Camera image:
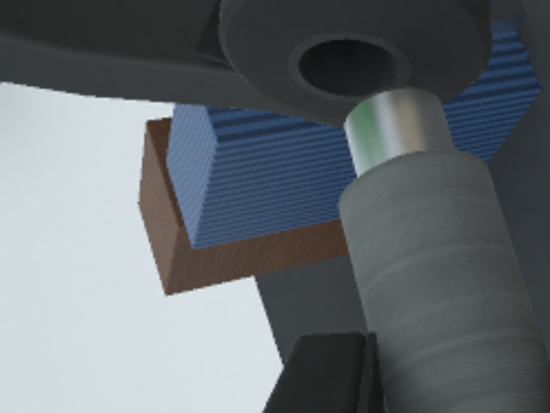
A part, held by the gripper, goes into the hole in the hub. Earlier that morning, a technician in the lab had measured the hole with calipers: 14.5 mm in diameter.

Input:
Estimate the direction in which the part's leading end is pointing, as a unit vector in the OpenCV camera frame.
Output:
[-0.25, -0.89, 0.39]
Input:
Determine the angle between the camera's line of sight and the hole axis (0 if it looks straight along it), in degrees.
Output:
56.6°
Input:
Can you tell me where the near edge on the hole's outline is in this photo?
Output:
(349, 39)
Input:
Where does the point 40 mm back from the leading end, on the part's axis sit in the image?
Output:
(464, 371)
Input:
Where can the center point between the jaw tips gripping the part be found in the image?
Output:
(468, 375)
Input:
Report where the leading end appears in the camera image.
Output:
(390, 105)
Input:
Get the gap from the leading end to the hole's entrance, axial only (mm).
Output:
6.3 mm
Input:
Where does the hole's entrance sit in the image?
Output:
(349, 68)
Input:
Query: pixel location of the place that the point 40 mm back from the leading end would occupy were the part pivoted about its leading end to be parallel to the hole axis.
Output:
(383, 383)
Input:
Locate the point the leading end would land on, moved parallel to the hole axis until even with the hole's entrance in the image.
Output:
(390, 67)
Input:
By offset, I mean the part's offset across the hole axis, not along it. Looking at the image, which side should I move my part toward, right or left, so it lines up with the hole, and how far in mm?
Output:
Left, 5.9 mm
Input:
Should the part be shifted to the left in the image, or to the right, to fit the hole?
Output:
It should be shifted to the left.
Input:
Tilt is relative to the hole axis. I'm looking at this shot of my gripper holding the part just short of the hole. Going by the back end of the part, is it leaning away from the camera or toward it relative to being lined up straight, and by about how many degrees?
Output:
Toward the camera, 2.2°
